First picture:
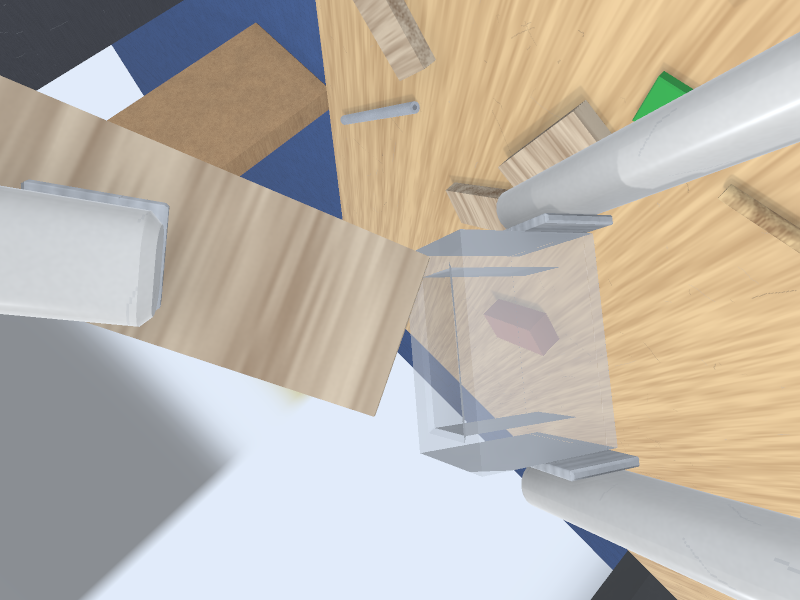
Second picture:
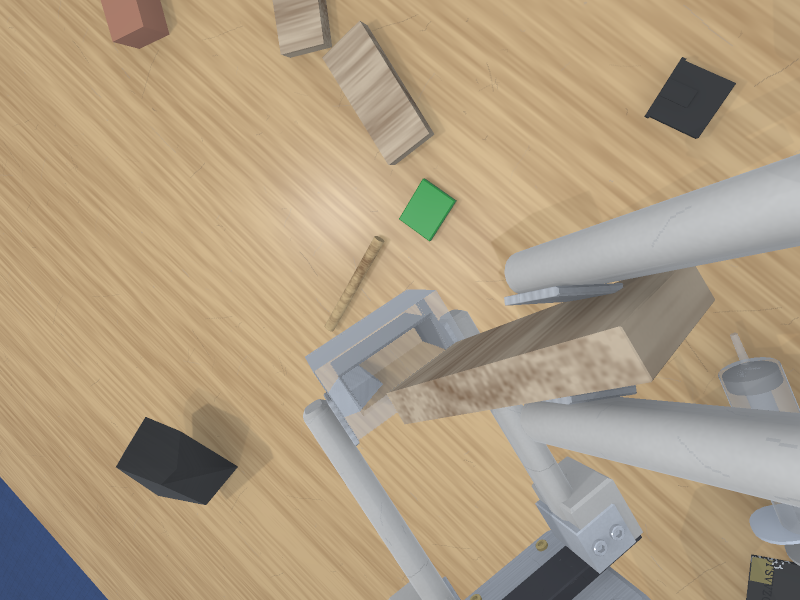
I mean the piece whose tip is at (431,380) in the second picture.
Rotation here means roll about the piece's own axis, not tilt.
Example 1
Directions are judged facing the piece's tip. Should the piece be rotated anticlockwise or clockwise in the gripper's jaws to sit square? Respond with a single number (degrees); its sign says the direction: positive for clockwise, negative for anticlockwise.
-24
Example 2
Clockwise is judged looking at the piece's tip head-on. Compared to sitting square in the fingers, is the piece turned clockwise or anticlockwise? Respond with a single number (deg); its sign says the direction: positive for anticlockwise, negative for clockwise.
-24
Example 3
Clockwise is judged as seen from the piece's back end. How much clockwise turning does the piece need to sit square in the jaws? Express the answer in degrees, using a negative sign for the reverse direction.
+24
